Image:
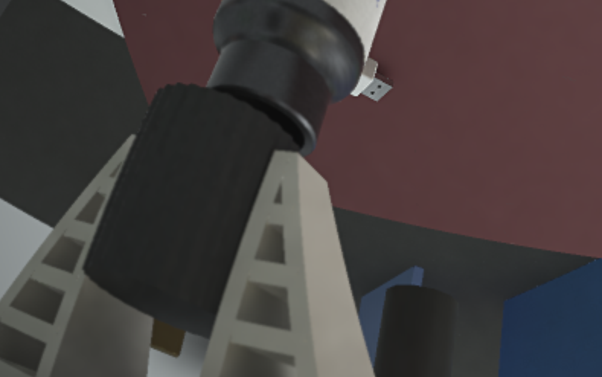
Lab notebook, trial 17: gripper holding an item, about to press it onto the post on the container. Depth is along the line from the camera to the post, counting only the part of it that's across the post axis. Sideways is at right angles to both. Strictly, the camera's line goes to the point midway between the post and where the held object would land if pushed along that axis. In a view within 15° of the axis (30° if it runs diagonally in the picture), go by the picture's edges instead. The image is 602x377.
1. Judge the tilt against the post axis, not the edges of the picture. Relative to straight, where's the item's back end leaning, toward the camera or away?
It's leaning away from the camera.
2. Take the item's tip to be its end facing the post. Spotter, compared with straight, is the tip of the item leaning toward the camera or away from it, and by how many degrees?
Toward the camera, 1.8°
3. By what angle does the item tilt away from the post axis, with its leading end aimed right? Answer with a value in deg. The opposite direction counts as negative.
1.0
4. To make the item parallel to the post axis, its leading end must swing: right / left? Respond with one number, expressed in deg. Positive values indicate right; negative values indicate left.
-1.0
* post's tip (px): (256, 126)
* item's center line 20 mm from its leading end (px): (186, 245)
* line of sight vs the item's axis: 66.0°
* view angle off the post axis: 62.6°
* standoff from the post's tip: 2.7 mm
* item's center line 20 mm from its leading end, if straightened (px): (188, 245)
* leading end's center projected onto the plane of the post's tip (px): (232, 121)
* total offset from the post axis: 4.6 mm
